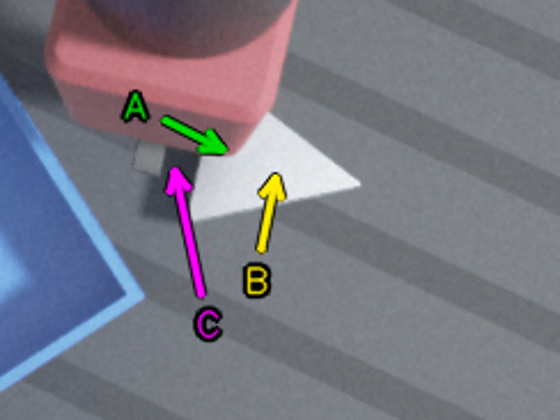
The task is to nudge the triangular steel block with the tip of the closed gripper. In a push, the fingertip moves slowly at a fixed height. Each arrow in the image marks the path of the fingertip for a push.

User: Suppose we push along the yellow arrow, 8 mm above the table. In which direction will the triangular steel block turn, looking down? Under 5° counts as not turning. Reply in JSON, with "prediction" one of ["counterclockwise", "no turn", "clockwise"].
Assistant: {"prediction": "counterclockwise"}
